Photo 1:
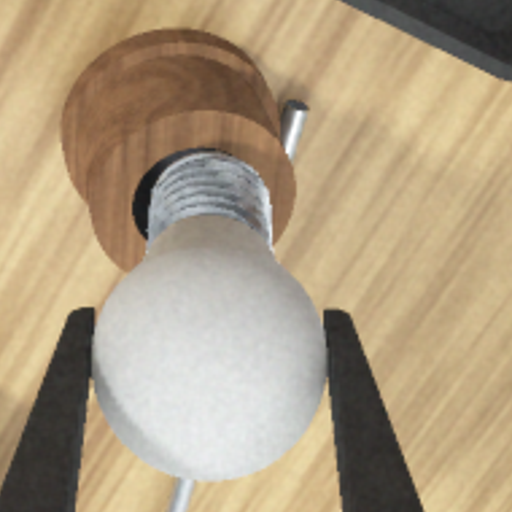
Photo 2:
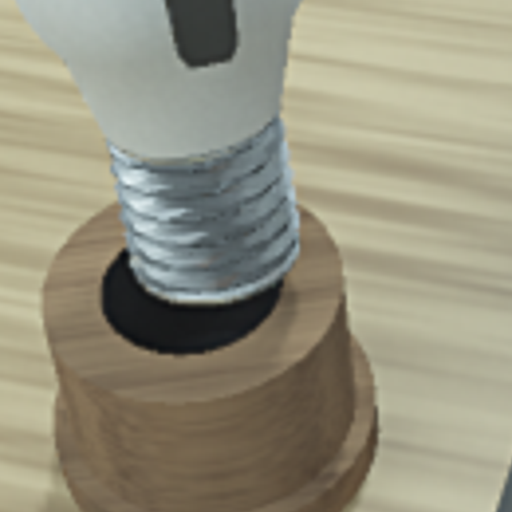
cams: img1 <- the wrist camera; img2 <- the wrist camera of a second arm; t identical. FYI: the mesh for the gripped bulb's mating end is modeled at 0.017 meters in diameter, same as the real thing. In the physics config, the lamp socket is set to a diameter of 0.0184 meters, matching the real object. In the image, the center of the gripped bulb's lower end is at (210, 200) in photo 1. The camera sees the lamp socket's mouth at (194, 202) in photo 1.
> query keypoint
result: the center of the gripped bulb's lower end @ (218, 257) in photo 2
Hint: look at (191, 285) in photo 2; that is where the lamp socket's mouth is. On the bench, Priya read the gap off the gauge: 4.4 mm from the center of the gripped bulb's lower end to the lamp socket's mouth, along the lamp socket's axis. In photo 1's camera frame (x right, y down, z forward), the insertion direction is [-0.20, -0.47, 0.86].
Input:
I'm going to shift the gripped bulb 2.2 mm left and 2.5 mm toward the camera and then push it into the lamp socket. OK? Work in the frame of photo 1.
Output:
No. That move goes the wrong way. Swing the gripped bulb's tail end 11.0° right and 3.4° away from the camera, pivoting on its leading end. Move the gripped bulb 2.2 mm left and 2.5 mm away from the camera. Then guide it straight in.

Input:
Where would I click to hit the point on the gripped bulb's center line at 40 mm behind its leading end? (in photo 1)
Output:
(209, 386)

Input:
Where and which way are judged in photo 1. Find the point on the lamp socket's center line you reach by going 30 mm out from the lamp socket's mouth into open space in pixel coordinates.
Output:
(239, 329)

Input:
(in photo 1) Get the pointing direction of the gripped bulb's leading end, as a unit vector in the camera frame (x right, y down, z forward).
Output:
[0.00, -0.48, 0.88]

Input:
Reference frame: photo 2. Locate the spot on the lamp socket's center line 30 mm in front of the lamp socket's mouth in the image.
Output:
(147, 55)

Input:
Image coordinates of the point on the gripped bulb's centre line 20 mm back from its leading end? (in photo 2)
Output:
(185, 80)

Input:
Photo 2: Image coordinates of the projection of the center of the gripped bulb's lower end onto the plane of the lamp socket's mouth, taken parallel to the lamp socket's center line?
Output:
(223, 289)

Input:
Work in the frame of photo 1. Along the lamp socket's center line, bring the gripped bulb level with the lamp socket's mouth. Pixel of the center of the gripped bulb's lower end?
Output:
(204, 183)

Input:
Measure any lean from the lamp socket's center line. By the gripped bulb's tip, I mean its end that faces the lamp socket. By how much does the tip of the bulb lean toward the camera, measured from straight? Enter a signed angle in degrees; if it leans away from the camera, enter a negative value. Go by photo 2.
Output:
11.5°

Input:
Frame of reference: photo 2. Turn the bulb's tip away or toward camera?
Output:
away

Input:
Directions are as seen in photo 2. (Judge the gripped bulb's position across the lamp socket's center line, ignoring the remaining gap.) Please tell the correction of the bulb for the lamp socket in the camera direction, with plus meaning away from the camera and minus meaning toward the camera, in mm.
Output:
+1.2 mm

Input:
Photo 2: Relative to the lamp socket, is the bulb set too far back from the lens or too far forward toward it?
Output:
Too far forward toward the lens, 1.2 mm.
